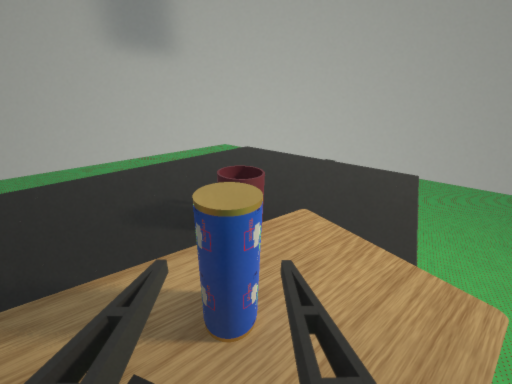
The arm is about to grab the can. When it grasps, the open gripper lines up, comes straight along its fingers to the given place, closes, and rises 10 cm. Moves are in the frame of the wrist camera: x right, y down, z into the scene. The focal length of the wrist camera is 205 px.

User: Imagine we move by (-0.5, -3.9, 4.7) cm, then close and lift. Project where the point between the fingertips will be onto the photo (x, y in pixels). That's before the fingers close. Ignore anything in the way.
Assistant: (227, 186)

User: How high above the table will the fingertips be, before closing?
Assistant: 14.3 cm

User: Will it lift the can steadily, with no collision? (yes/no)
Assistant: no
